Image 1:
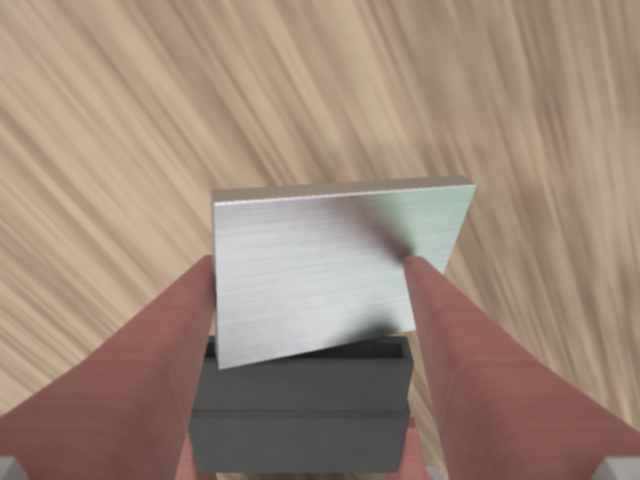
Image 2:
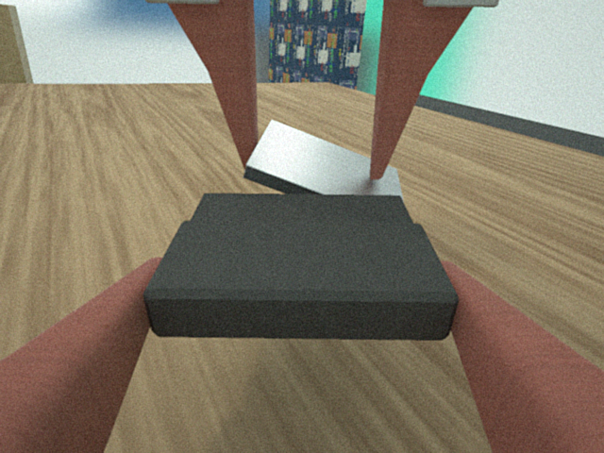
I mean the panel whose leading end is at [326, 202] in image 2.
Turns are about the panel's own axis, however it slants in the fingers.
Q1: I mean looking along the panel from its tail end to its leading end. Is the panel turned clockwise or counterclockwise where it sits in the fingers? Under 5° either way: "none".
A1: Counterclockwise

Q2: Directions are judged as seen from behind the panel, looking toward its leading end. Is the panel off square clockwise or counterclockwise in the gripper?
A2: Counterclockwise

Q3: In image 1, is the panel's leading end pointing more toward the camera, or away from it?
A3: Away
